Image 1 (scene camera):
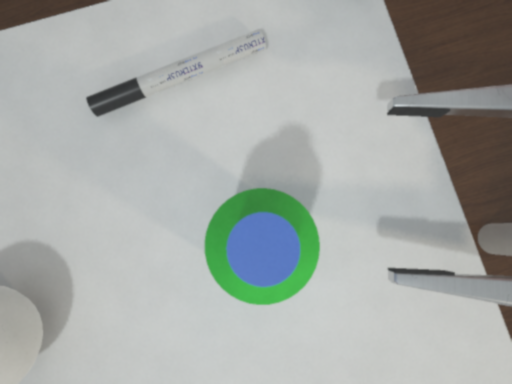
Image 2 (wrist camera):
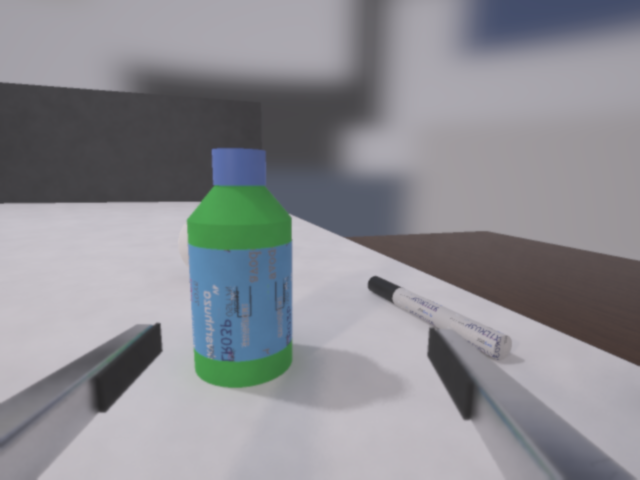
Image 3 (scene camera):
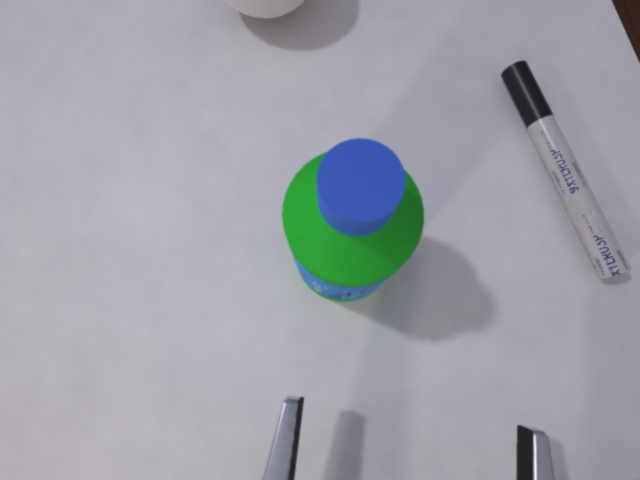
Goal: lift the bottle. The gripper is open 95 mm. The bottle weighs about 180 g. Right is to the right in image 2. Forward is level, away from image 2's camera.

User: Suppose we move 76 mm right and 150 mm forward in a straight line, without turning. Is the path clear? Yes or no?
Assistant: No
